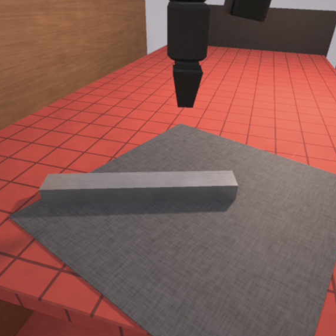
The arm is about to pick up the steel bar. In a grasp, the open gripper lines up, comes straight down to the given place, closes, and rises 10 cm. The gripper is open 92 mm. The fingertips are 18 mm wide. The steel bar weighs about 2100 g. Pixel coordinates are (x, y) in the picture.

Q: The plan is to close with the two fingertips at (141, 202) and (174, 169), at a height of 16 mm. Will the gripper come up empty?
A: Yes
